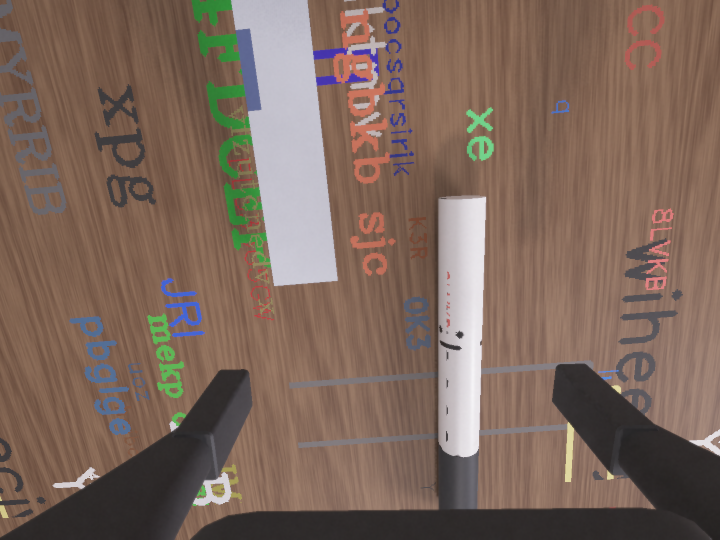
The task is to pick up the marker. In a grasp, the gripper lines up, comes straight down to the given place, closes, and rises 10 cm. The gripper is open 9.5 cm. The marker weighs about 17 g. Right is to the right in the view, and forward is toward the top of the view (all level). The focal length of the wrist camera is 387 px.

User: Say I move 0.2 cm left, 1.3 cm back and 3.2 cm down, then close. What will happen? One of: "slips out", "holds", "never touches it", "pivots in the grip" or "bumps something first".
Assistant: holds

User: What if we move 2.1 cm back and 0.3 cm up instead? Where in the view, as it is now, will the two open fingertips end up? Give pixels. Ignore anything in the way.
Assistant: (252, 451) and (549, 448)

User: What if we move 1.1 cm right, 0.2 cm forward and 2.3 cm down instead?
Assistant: (297, 350) and (553, 346)

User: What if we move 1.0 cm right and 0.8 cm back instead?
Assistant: (284, 409) and (581, 405)

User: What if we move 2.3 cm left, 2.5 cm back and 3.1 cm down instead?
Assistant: (220, 400) and (451, 396)

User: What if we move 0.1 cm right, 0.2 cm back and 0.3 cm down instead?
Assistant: (255, 390) and (550, 386)
